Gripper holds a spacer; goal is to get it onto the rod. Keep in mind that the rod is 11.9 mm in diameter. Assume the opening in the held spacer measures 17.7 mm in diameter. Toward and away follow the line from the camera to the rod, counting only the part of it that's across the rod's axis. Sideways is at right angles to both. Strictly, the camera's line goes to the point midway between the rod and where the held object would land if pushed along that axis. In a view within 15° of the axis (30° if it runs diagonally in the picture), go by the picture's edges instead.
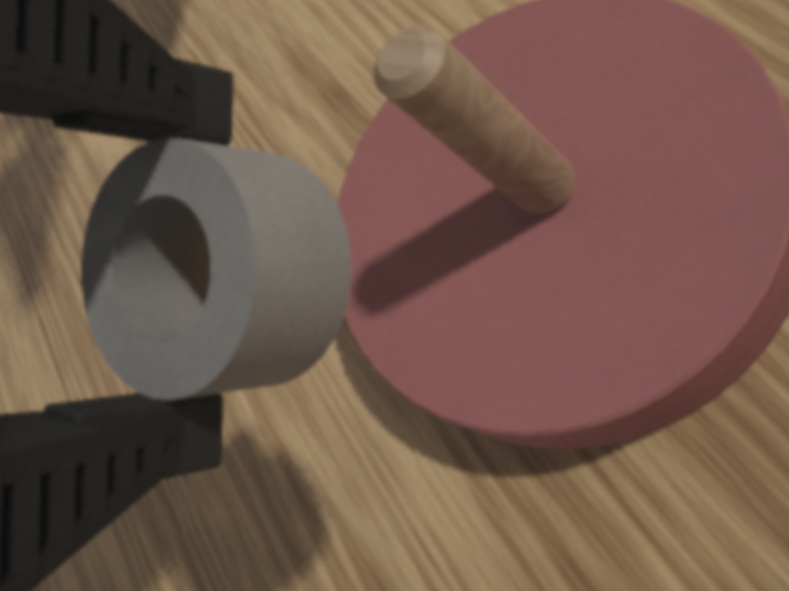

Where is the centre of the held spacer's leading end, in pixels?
(258, 269)
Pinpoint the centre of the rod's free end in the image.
(401, 55)
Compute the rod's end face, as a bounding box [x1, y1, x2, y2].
[377, 30, 425, 80]
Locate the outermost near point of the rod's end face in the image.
(419, 64)
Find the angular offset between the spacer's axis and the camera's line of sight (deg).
42.2°
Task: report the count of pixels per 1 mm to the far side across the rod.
5.1
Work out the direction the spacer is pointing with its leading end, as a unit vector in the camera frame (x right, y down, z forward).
[0.69, 0.02, 0.73]
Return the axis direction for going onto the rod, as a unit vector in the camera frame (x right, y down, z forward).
[0.64, 0.30, 0.70]
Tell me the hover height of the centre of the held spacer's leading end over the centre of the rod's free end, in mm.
10 mm
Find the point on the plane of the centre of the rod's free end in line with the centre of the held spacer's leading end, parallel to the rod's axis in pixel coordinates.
(302, 290)
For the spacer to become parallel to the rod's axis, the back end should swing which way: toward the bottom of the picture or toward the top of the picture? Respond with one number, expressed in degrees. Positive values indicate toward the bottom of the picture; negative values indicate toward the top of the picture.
-14.6
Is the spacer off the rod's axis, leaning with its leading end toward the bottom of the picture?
no
